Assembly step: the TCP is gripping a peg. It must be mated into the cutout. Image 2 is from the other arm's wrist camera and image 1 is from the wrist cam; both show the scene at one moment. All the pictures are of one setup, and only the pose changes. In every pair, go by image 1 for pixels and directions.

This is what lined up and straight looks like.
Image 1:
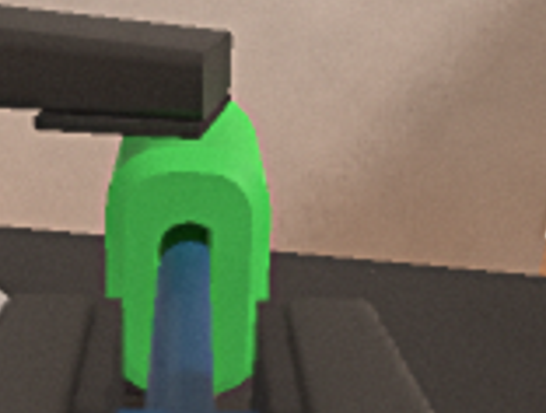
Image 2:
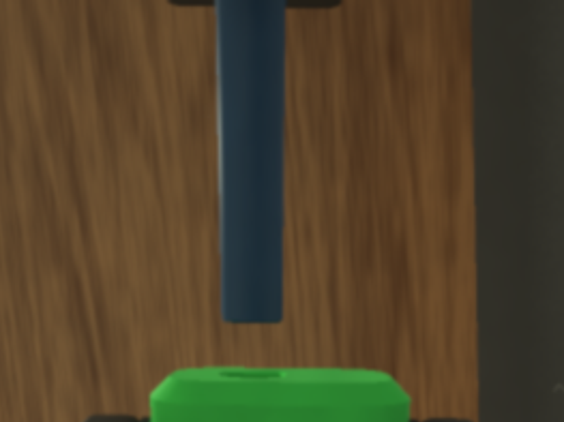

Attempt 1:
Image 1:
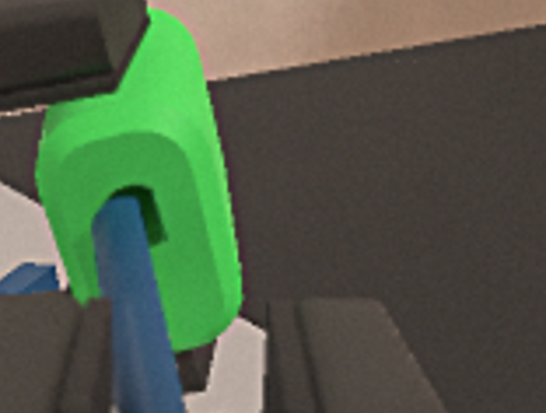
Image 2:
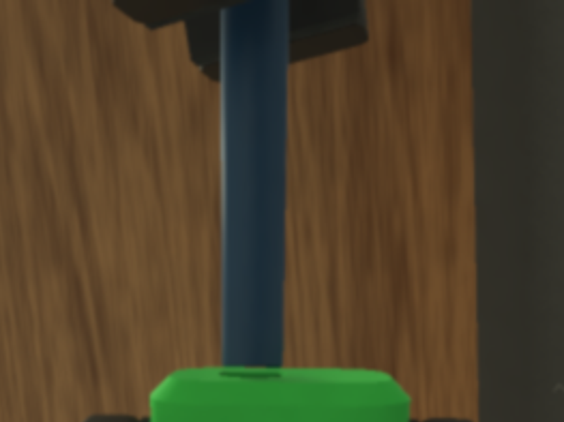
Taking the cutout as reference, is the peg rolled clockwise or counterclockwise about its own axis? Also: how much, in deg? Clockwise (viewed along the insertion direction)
2.0° clockwise
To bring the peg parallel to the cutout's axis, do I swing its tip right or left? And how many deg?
5.5° right
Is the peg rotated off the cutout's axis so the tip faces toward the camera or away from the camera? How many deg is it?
1.3° away
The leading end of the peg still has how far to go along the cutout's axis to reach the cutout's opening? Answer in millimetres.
0.9 mm
